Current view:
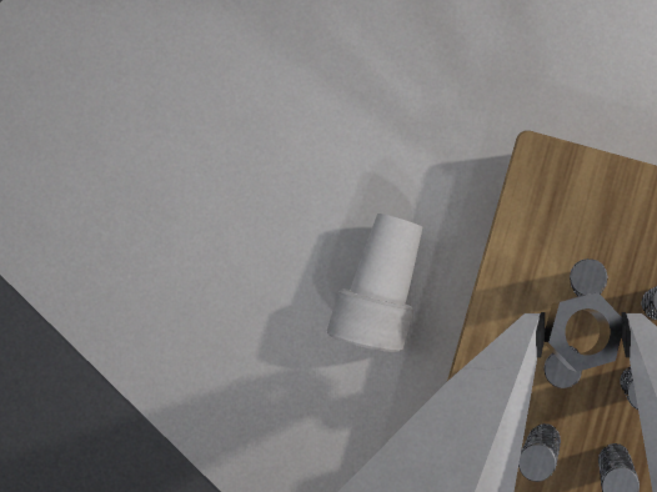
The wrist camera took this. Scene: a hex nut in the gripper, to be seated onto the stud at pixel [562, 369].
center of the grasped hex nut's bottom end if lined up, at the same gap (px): (561, 373)

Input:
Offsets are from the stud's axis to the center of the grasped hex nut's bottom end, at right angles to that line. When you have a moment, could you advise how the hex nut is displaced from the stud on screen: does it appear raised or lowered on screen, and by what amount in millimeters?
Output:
Raised, 10 mm

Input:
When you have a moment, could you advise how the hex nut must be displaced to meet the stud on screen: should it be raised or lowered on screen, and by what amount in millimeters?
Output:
Lowered, 10 mm
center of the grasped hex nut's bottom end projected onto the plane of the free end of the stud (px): (578, 330)
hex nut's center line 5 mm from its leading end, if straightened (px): (578, 331)
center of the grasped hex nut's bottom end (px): (578, 331)

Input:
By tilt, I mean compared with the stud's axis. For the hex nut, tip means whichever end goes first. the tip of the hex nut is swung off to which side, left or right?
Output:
left
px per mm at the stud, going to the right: 3.9
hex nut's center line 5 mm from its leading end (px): (583, 331)
